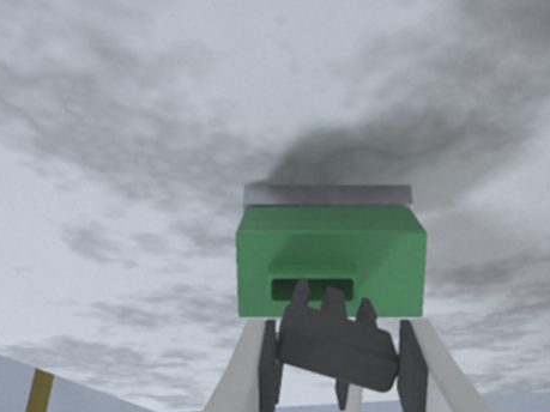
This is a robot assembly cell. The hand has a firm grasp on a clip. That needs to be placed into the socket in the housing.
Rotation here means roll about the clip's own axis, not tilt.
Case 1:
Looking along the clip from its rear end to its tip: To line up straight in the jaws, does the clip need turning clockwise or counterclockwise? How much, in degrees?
18° counterclockwise

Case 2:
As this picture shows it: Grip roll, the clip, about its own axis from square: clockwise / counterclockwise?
clockwise

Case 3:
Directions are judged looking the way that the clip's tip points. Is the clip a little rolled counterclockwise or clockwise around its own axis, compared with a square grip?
clockwise
